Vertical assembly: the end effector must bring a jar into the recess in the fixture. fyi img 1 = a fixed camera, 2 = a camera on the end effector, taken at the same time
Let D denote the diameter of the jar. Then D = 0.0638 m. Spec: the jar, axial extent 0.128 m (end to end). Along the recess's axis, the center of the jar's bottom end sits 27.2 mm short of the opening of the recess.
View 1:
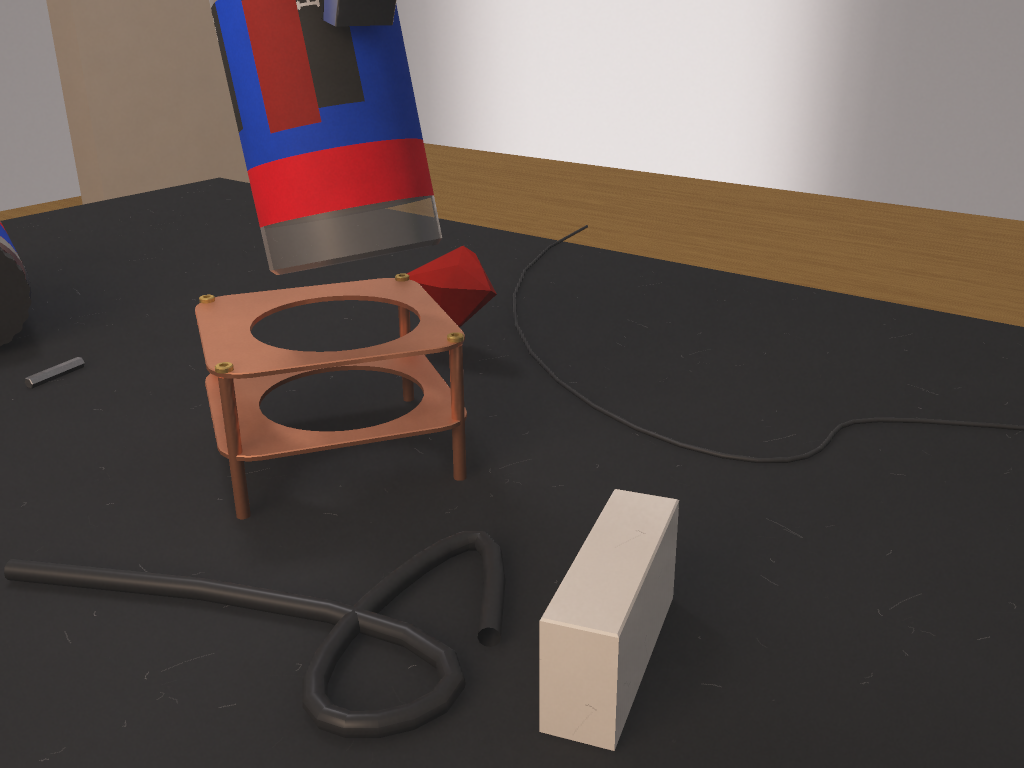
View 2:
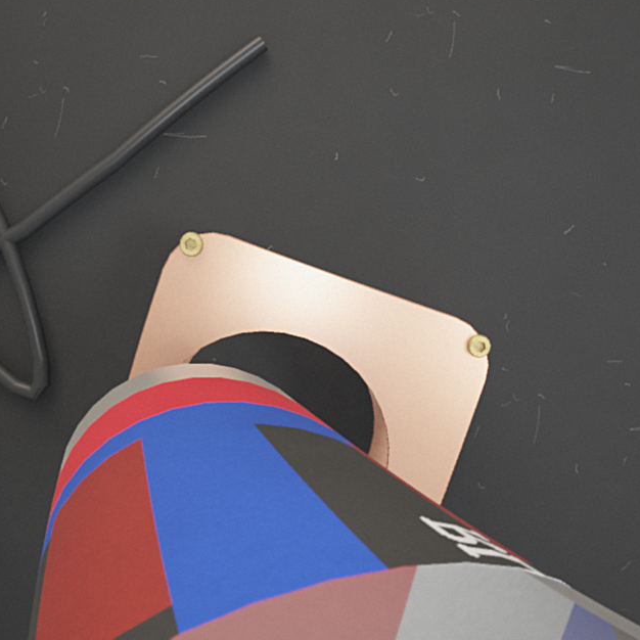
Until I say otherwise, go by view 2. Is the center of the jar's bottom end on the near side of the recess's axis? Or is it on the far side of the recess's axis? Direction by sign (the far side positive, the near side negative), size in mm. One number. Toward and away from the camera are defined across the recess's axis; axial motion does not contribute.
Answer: 7.8
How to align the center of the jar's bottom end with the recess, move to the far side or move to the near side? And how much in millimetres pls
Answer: 7.8 mm to the near side
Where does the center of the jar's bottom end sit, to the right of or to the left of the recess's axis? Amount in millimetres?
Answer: 12.6 mm left
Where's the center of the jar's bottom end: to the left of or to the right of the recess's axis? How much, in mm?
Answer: 12.6 mm left
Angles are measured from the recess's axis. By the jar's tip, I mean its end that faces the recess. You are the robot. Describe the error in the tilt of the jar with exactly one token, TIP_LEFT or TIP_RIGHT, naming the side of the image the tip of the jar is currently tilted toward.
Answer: TIP_LEFT
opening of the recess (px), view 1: (336,321)
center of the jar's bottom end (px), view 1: (358,259)
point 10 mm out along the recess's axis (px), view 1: (334,296)
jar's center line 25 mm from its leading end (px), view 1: (343,191)
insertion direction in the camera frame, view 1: [0.01, 0.92, 0.39]
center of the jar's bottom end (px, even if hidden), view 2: (200,500)
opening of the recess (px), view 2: (268,451)
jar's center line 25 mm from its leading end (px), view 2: (219,549)
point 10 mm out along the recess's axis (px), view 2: (266,463)
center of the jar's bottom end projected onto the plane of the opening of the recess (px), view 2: (215,462)
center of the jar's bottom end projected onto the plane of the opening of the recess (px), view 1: (363,329)
